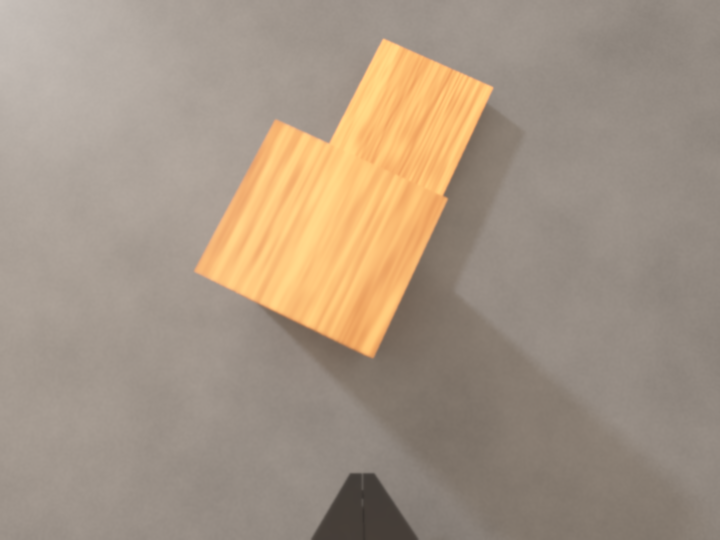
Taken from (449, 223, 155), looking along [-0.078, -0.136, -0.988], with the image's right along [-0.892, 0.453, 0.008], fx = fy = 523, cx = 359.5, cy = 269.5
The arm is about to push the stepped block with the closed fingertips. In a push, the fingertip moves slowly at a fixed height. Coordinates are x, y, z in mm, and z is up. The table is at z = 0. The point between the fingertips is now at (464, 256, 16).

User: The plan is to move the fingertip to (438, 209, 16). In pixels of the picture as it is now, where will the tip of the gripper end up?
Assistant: (368, 286)

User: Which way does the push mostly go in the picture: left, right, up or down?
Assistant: up

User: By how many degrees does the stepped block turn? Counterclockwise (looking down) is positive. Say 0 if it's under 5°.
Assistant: 9
